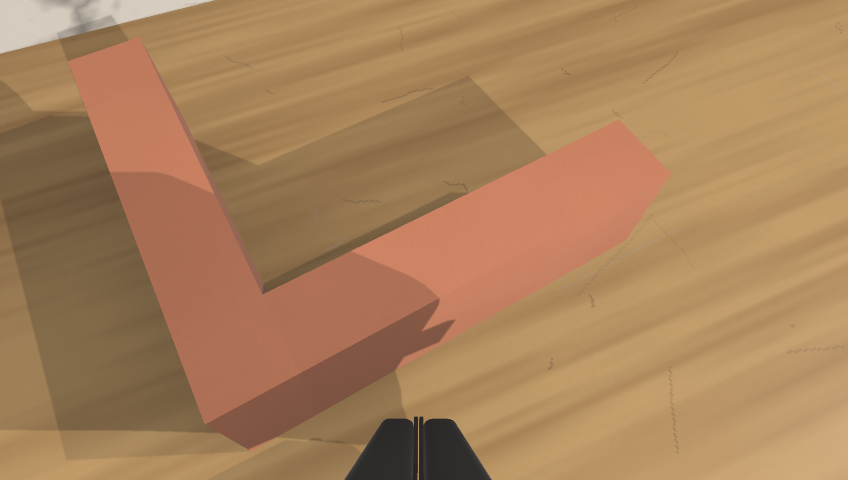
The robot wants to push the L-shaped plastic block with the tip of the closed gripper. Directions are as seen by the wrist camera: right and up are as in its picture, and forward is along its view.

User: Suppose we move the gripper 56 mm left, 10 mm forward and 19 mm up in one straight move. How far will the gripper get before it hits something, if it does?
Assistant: About 15 mm
